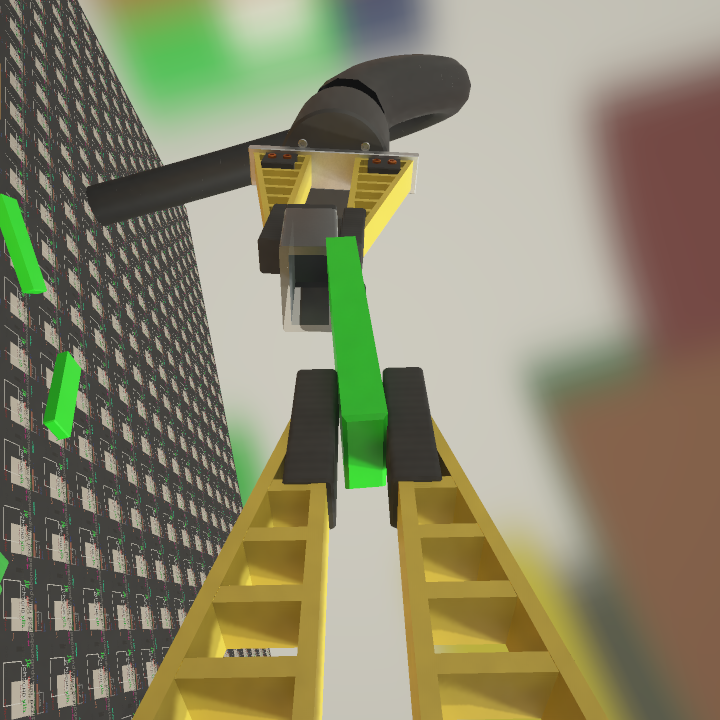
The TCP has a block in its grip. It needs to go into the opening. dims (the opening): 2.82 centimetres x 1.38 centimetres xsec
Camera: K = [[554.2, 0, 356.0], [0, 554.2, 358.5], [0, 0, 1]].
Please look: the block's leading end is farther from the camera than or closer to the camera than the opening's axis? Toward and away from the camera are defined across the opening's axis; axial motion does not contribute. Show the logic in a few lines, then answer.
Tip at (341, 268), opening at (309, 291)
Gap along the axis ≈ 0.7 mm
Pushed straight in, it lands at (341, 267)
Its miss has a component of 24.7 px closer to the camera
Scale that way ≈ 2.55 px/mm
Offset = 24.7 / 2.55 = 9.7 mm
=> Closer
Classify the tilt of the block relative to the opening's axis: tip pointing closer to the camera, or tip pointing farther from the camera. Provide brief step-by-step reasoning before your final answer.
Tip at (341, 268)
50 mm back along its center line: (353, 358)
If it were straight, that would be at (345, 354)
The difference has a component of 4.6 px farther from the camera
At about 2.97 px/mm, that's 4.6 / 2.97 = 1.5 mm
Its tail end leans asin(1.5 / 50) = 2° that way, so its tip points closer to the camera
=> Closer
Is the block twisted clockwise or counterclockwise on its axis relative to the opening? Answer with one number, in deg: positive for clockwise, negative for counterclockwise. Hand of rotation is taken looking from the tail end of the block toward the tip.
-3
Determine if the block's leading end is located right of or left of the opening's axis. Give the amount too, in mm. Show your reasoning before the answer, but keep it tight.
Tip at (341, 268), opening at (309, 291)
Gap along the axis ≈ 0.7 mm
Pushed straight in, it lands at (341, 267)
Its miss has a component of 32.0 px right
Scale that way ≈ 2.88 px/mm
Offset = 32.0 / 2.88 = 11.1 mm
=> Right, 11.1 mm
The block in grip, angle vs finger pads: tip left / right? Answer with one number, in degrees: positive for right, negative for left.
-4
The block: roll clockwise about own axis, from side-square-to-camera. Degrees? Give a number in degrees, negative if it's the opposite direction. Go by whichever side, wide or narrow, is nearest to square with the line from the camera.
4
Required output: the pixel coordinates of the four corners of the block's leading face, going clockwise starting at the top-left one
(328, 239), (352, 237), (353, 295), (331, 296)
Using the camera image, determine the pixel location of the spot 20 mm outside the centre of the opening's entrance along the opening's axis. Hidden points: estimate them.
(308, 322)
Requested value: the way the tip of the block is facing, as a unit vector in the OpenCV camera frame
[-0.08, -0.62, 0.78]
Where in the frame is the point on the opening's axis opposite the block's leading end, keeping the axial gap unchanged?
(309, 292)
